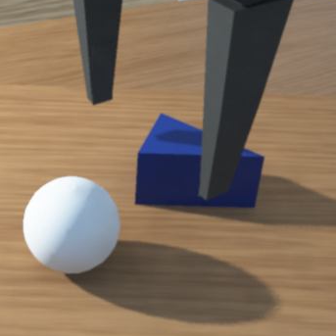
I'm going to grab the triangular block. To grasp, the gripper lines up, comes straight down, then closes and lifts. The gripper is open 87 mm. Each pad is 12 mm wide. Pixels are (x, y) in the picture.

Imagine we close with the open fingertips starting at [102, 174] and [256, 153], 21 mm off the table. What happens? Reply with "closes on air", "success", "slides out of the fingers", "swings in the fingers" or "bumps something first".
success
